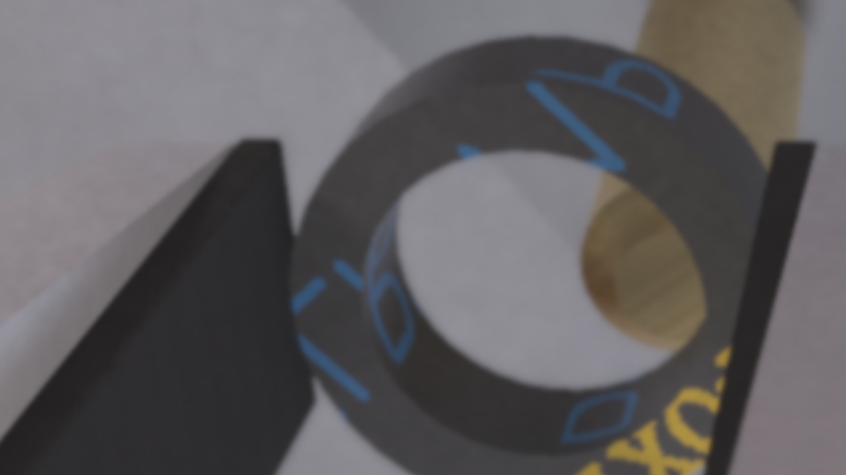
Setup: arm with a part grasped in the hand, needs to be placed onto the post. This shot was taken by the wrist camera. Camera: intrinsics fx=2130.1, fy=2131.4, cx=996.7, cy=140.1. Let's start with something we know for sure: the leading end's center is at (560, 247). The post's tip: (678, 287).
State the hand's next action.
Tilt the part's tail end 3.0° to the right and 3.1° away from the viewer, pivoting on its leading end. Move the part 6 mm to the right and 3 mm away from the viewer. Then slide it straight on.
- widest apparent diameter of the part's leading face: 463 px
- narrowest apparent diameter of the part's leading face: 402 px
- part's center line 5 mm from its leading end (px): (539, 296)
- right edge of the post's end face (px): (739, 300)
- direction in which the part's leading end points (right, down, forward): [0.00, -0.40, 0.92]
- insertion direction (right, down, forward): [-0.04, -0.46, 0.89]
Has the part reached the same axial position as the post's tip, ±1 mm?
no
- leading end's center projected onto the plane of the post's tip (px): (571, 209)
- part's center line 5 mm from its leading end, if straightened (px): (544, 302)
